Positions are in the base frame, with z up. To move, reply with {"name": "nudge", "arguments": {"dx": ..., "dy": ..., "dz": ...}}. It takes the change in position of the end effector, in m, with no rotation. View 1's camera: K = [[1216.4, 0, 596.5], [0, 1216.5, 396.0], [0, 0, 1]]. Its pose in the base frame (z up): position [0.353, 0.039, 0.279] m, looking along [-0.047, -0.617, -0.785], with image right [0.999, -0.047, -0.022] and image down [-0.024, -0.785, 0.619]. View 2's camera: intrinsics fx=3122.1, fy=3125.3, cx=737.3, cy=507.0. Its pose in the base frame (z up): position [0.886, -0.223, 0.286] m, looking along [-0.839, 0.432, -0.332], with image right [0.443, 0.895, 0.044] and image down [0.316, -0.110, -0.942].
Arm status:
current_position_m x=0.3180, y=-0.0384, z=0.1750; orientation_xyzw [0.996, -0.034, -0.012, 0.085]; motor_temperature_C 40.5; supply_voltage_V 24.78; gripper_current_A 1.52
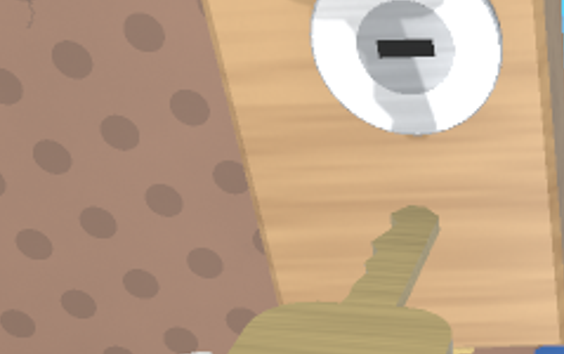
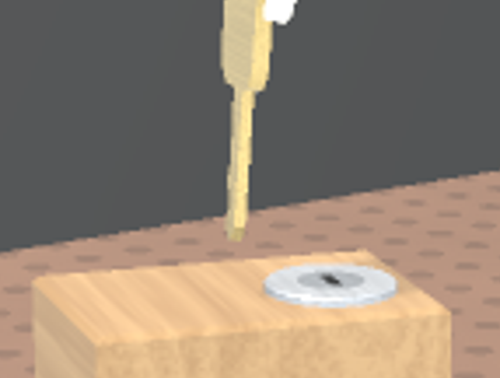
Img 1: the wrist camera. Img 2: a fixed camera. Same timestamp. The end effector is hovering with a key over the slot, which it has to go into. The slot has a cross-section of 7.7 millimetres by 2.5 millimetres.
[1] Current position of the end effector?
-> x=0.3180, y=-0.0384, z=0.1750
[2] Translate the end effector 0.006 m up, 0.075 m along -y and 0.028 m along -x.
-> {"name": "nudge", "arguments": {"dx": -0.0280, "dy": -0.0750, "dz": 0.0060}}
